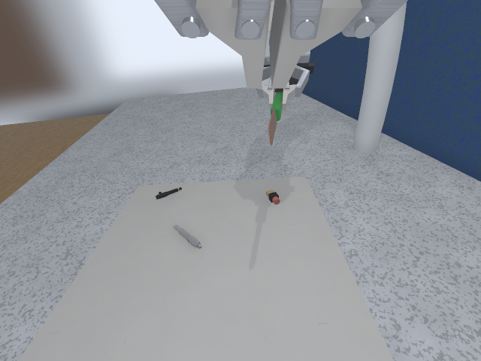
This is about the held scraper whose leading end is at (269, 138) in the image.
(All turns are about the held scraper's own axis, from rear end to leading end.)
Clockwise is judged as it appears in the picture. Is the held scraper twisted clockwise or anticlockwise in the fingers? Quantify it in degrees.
anticlockwise, 7°
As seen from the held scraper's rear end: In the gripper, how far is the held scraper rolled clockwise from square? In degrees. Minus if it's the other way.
+7
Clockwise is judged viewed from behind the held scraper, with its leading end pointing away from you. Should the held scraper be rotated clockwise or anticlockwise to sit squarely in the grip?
anticlockwise
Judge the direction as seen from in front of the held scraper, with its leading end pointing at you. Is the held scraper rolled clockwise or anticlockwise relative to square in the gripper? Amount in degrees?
anticlockwise, 7°
